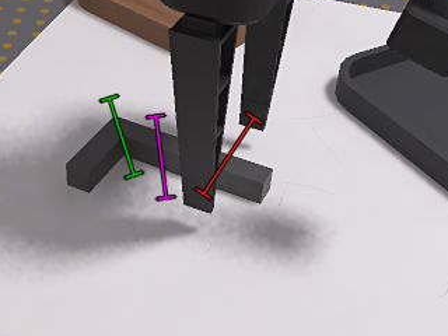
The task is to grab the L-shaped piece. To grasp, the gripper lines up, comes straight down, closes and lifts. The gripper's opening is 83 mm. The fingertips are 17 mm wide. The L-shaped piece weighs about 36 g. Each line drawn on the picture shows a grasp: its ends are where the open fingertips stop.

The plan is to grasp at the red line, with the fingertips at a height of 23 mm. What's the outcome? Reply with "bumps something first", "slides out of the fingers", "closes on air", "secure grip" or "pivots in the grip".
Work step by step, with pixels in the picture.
Open fingertips: (203, 193) and (253, 118)
Way in: clear.
Between the pads: nothing. They close 6 mm short of it.
Answer: closes on air
